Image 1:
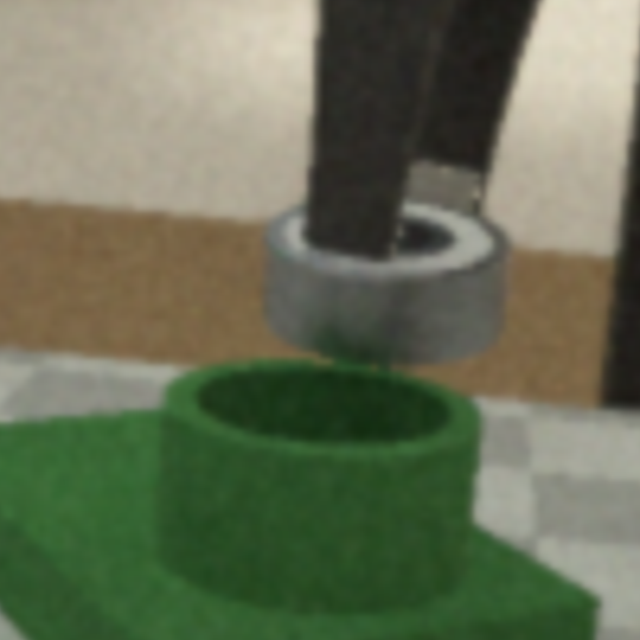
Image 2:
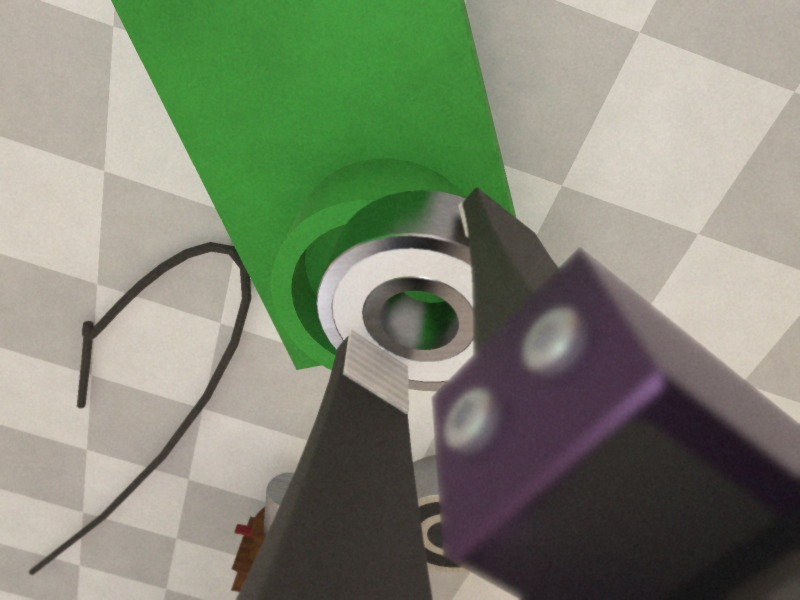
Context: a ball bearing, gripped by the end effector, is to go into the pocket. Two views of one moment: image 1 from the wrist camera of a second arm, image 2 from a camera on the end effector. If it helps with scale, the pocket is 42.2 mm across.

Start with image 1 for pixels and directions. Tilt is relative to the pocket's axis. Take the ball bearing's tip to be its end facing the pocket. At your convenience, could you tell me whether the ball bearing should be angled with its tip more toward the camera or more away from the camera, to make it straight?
Toward
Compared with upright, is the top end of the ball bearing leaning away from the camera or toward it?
toward
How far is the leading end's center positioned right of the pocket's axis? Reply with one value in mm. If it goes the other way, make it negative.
8.8
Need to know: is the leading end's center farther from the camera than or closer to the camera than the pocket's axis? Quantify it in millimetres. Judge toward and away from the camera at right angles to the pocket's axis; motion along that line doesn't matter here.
17.1 mm farther
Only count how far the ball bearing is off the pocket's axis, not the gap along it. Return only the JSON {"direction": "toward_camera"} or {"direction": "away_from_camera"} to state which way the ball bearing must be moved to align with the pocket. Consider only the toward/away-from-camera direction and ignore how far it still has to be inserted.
{"direction": "toward_camera"}
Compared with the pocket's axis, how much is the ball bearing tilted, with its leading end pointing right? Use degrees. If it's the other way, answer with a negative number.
2
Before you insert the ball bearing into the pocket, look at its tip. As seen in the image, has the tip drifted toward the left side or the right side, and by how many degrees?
The right side, 2 degrees
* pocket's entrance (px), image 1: (323, 403)
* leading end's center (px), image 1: (383, 316)
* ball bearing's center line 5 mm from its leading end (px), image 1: (385, 289)
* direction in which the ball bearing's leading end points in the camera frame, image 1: [-0.07, 0.92, 0.39]
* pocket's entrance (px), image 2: (377, 299)
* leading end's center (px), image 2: (428, 274)
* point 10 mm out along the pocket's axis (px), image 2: (371, 323)
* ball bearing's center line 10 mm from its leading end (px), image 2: (422, 305)
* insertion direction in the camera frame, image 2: [0.10, -0.54, 0.84]
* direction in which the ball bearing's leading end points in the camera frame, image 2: [0.17, -0.65, 0.74]
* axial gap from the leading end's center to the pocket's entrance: 11.2 mm
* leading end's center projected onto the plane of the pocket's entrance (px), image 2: (431, 250)
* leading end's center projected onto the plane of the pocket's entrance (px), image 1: (378, 379)
